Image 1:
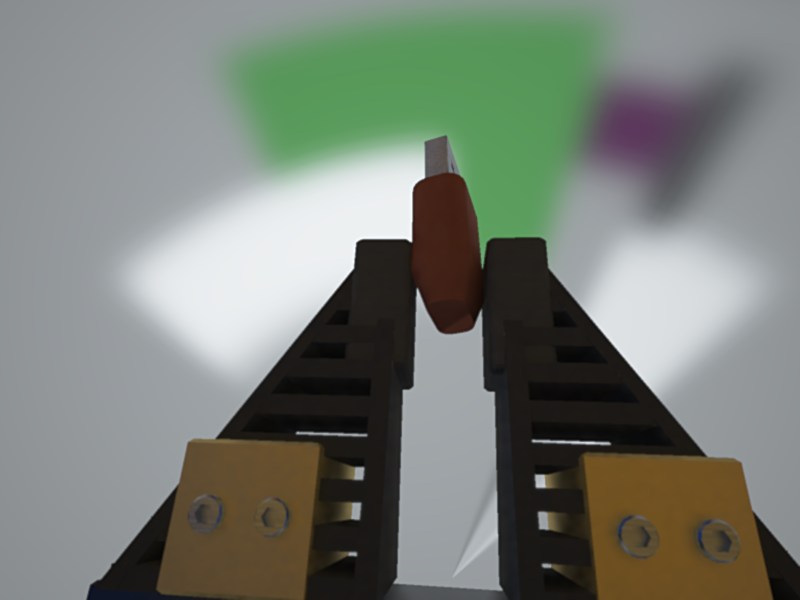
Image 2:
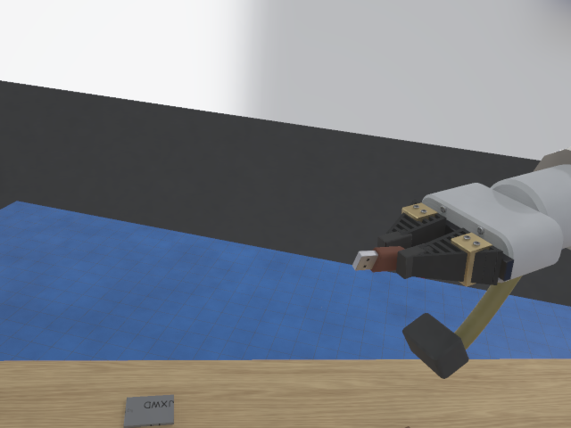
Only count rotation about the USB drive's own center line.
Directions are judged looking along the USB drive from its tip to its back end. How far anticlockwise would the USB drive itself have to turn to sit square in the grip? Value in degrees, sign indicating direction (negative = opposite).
15
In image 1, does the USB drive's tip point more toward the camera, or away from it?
Away
